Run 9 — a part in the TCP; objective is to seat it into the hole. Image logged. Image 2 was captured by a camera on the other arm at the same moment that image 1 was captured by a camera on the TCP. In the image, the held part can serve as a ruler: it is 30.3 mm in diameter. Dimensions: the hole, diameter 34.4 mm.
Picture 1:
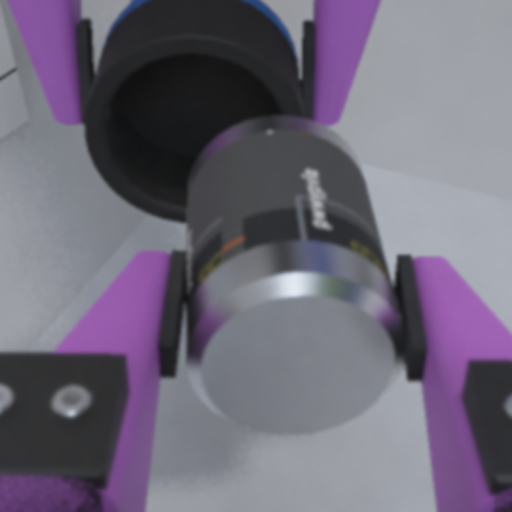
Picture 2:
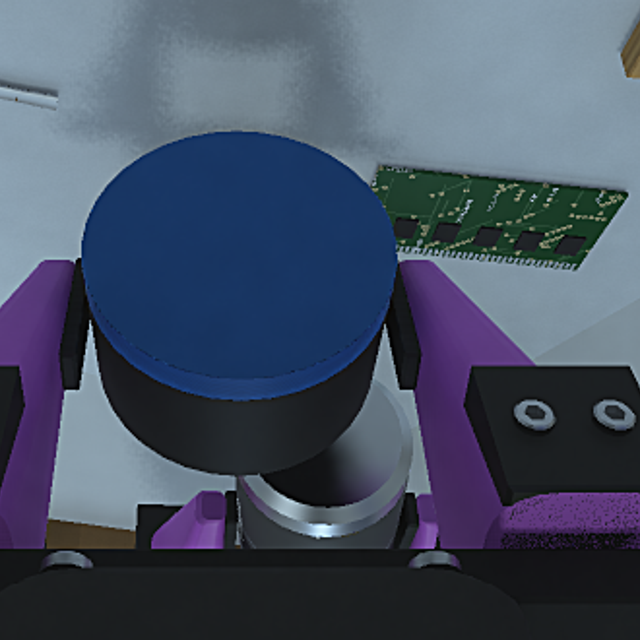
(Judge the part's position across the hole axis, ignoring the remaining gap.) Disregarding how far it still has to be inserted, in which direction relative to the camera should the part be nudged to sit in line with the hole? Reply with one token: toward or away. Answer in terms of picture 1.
away

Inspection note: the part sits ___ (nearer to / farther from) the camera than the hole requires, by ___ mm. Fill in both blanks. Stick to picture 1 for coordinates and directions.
Nearer to, 3.4 mm

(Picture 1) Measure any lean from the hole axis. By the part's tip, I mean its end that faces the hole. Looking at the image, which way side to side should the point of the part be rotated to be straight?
Right

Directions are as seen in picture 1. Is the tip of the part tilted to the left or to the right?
The tip is tilted to the left.
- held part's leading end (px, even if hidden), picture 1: (275, 186)
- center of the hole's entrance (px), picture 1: (194, 136)
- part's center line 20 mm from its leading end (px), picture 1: (284, 258)
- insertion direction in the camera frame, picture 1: [-0.03, -0.58, 0.81]
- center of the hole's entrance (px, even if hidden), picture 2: (235, 348)
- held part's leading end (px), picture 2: (323, 432)
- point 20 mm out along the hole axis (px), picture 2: (233, 413)
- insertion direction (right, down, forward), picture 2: [0.00, -0.66, -0.75]
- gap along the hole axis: 21.1 mm
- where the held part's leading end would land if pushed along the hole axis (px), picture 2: (334, 365)
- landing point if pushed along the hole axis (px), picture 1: (273, 123)

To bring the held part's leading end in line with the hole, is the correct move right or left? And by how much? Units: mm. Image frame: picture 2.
15.2 mm left

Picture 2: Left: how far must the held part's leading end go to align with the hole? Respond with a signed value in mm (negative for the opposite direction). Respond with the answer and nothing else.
15.2

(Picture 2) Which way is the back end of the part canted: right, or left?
It's canted right.
